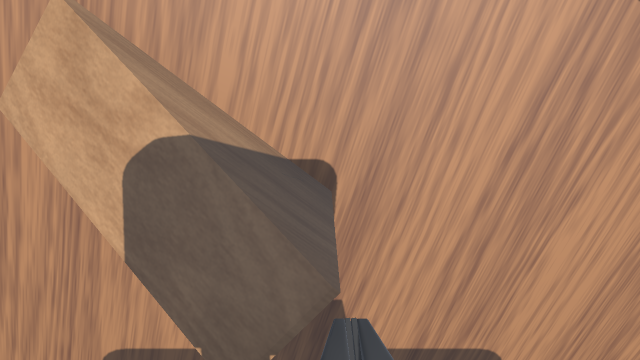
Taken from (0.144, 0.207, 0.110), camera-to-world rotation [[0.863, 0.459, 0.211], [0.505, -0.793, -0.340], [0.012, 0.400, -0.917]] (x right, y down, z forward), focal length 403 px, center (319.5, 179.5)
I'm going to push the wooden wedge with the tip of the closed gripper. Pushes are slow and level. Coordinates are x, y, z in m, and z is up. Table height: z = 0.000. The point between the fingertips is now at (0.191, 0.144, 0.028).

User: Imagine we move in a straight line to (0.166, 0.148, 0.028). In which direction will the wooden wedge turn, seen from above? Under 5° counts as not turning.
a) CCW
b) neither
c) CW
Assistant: b
